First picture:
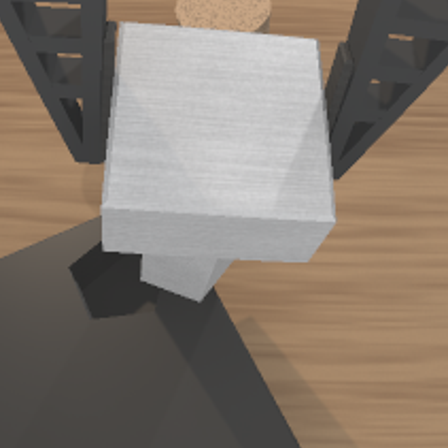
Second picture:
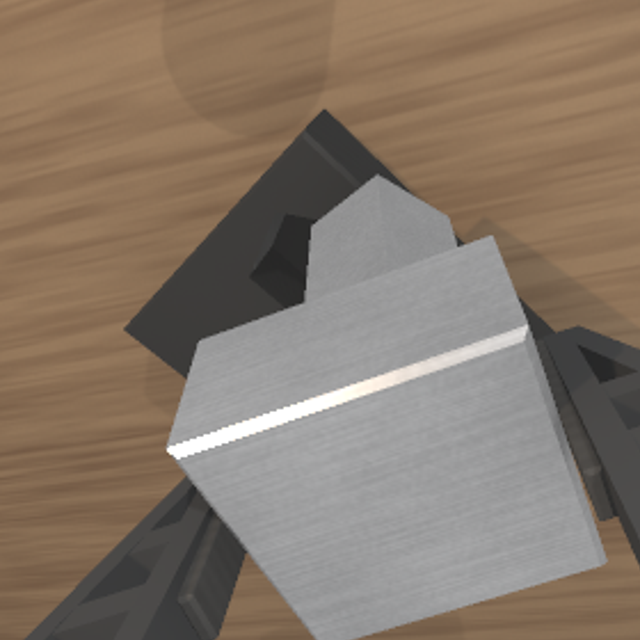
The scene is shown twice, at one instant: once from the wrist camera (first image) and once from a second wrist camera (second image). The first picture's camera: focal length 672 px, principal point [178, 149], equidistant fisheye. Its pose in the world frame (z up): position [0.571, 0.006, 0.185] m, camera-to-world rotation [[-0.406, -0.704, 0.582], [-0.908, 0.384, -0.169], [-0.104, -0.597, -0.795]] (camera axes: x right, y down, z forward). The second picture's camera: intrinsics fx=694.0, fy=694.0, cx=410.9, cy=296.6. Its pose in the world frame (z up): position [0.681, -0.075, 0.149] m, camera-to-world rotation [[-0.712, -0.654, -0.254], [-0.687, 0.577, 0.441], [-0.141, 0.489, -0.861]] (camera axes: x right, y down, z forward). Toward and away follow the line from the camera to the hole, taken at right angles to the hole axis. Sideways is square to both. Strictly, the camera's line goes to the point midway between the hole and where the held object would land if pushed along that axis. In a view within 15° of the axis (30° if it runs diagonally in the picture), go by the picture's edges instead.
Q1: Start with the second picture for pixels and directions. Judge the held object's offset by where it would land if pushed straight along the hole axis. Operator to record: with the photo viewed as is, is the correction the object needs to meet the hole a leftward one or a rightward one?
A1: Leftward
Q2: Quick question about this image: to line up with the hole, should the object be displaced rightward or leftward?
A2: It should be displaced leftward.
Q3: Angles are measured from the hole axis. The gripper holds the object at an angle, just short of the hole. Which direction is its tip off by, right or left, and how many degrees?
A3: Left, 12 degrees
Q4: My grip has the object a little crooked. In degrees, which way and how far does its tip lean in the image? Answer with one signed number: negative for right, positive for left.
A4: 12°
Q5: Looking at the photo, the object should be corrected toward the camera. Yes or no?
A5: No
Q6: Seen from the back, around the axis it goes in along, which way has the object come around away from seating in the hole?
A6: Clockwise
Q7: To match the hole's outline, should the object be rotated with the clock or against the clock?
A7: against
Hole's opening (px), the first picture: [119, 275]
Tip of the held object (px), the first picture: [184, 253]
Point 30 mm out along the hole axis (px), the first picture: [97, 220]
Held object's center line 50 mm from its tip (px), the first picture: [208, 165]
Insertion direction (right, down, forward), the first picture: [0.10, 0.60, 0.80]
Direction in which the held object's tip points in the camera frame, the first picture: [-0.09, 0.50, 0.86]
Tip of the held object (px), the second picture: [381, 241]
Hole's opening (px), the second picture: [313, 270]
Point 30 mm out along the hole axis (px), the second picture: [270, 346]
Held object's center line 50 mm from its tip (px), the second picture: [397, 402]
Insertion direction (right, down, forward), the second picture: [0.14, -0.49, 0.86]
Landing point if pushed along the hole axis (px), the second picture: [385, 231]
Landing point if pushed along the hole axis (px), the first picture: [186, 261]
